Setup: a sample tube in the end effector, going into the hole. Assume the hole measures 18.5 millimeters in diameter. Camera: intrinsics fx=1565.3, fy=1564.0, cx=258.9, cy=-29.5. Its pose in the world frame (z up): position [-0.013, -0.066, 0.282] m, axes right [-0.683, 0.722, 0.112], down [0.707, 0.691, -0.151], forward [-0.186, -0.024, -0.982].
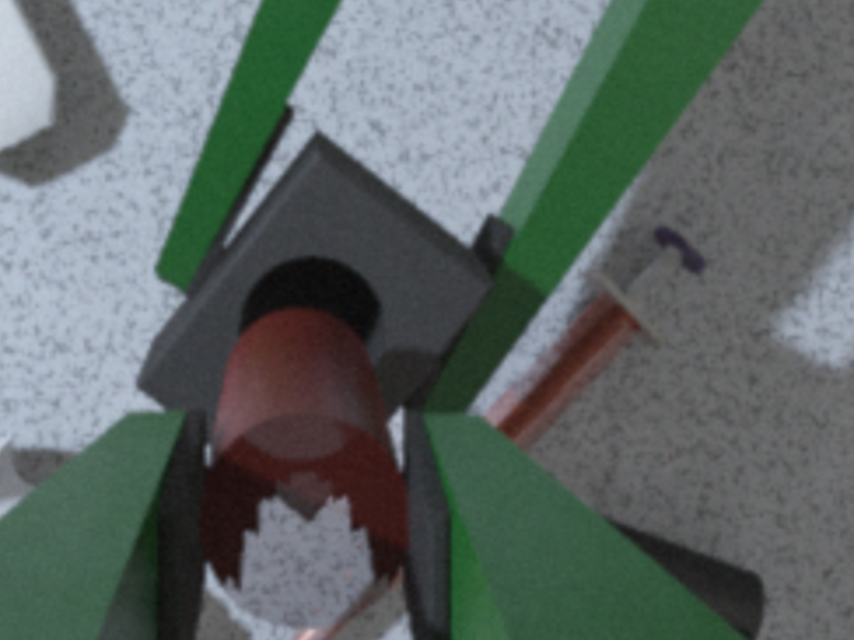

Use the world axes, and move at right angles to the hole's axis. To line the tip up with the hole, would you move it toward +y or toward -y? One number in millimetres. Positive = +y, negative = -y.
-1
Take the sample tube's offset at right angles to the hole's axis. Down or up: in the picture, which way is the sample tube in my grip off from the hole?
down
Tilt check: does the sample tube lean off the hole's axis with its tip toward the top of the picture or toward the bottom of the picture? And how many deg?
3° down
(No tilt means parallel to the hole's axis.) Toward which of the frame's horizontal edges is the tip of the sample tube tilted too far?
Toward the bottom edge
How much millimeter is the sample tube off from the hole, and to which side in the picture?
2 mm to the left
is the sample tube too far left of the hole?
yes
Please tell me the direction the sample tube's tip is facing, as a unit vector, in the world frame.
[-0.16, 0.03, -0.99]
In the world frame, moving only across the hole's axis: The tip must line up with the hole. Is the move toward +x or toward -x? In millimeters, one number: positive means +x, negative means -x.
-4
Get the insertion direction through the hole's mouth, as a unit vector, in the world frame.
[-0.20, 0.00, -0.98]
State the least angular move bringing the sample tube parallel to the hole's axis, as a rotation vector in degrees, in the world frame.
[-2, 3, 0]
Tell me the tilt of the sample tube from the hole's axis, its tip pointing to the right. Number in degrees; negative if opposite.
-1
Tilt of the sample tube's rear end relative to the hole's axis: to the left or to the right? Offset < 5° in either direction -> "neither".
neither
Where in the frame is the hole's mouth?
[312, 329]
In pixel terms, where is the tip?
[299, 382]
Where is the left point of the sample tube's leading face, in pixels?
[232, 382]
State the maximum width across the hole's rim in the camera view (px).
148
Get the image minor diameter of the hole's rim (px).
146
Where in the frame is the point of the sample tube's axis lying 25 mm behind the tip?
[301, 432]
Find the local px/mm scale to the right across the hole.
8.0
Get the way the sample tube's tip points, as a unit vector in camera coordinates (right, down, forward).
[0.02, 0.06, 1.00]
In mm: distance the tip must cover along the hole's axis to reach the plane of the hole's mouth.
Unclear when looking along the axis: roughly 0 to 19 mm. A side view would help.
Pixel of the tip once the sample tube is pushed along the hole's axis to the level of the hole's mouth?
[300, 358]
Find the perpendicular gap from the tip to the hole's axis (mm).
4
